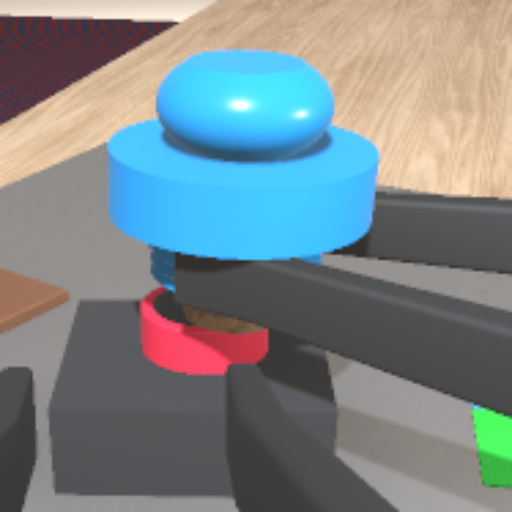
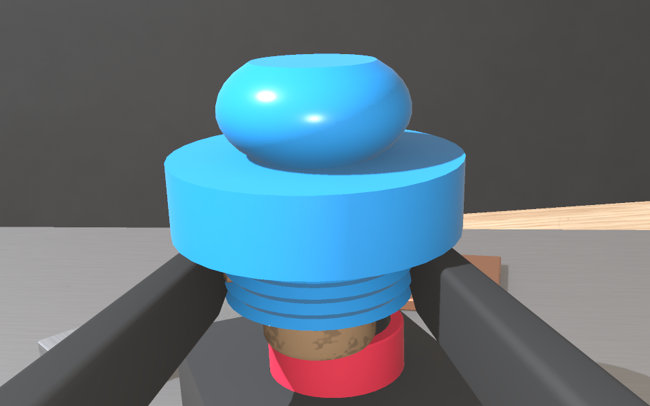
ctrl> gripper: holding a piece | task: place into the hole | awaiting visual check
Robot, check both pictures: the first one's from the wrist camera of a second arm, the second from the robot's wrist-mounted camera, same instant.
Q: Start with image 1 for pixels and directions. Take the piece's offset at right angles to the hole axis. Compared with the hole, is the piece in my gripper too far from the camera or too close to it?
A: It's too close to the camera.

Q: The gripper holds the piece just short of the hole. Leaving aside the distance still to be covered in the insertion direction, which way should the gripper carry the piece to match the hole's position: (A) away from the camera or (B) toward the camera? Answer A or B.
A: A

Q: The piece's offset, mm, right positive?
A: 6.6 mm

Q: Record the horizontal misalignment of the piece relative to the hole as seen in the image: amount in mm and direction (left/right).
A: 6.6 mm right

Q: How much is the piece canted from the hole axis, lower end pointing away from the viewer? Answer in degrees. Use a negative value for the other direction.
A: 0

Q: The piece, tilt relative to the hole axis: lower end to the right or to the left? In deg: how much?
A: 2° left

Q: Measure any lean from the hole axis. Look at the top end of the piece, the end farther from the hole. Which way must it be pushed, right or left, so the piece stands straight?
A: Left

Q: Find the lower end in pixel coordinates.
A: [232, 312]

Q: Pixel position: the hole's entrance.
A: [204, 303]

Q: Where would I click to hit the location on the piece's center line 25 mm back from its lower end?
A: [238, 209]

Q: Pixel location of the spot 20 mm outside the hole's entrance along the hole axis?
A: [204, 224]

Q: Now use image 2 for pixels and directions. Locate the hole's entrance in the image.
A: [335, 318]

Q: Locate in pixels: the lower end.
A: [320, 333]

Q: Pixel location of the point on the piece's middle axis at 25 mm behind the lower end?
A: [317, 222]

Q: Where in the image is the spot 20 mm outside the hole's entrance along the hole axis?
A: [331, 233]

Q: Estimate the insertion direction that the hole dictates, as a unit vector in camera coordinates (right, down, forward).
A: [0.04, 0.96, 0.27]

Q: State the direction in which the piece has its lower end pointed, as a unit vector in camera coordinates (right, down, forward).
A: [0.02, 0.95, 0.30]

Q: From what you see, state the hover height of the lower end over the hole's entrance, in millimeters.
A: 0.6

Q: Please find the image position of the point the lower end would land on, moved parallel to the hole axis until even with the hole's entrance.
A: [320, 335]

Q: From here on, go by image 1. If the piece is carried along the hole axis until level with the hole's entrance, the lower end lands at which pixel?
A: [232, 314]

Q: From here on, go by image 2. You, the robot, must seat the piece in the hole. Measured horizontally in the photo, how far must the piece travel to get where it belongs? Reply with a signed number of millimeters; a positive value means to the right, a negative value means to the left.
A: +3.4 mm

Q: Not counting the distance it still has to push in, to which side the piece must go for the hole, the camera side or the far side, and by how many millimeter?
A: To the far side, 8.2 mm.

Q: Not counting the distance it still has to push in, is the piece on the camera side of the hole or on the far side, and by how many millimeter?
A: On the camera side, 8.2 mm.
